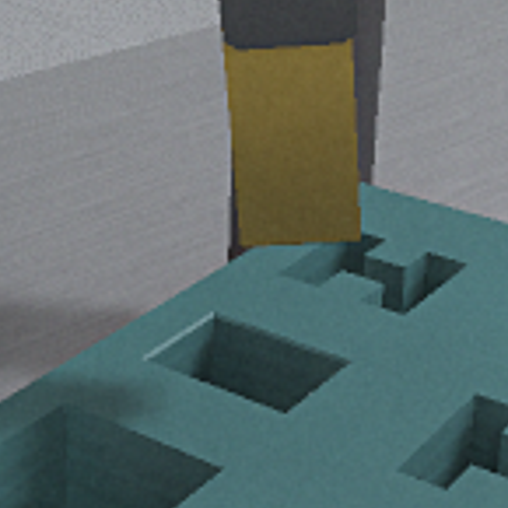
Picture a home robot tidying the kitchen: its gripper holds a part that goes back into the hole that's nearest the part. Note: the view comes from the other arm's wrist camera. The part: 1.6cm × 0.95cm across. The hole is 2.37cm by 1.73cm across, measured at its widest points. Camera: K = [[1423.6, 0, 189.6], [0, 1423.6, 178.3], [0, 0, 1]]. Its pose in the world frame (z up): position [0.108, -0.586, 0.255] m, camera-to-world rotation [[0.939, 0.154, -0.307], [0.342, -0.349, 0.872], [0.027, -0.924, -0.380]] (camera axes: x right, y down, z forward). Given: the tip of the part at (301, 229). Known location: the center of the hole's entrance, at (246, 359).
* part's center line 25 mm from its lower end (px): (289, 56)
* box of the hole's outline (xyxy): [145, 313, 347, 411]
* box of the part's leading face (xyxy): [245, 212, 357, 247]
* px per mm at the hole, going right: 6.9
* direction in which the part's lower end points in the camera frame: [0.09, 0.90, 0.42]
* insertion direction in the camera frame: [-0.03, 0.92, 0.38]
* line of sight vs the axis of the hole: 61°
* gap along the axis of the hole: 23.4 mm
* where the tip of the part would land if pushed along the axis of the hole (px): (291, 379)

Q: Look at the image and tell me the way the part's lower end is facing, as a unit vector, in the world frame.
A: [0.10, 0.09, -0.99]

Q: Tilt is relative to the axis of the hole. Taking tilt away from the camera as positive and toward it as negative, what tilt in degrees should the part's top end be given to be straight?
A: +3°

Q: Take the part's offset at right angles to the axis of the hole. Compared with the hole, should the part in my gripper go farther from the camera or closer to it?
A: It should go farther from the camera.

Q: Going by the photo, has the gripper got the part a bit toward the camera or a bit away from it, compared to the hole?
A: A bit toward the camera, 5.0 mm.

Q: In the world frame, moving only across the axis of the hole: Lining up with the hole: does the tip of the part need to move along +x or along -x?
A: -x

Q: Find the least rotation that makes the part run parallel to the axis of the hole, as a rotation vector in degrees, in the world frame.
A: [-5, 6, 0]

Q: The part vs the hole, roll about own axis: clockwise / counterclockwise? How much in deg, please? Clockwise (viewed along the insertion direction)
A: counterclockwise, 31°

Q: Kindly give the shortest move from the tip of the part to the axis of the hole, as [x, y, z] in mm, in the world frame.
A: [-7.7, 3.1, 0.0]
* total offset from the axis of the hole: 8.3 mm
